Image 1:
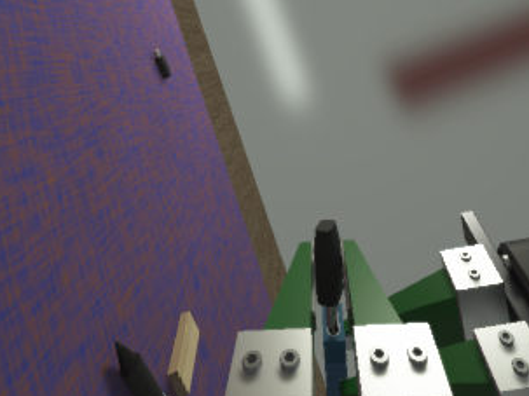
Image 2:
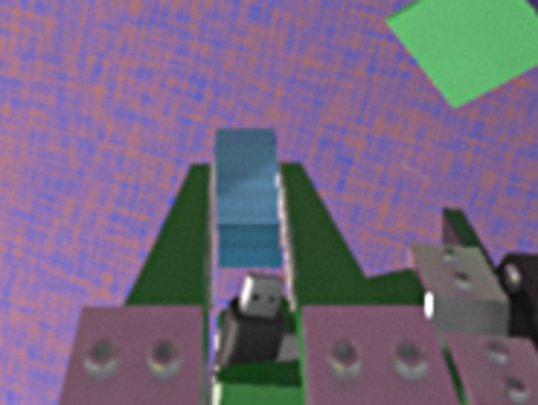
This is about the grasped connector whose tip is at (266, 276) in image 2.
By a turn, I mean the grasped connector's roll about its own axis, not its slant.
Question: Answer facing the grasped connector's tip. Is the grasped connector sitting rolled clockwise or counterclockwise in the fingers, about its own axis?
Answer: Counterclockwise
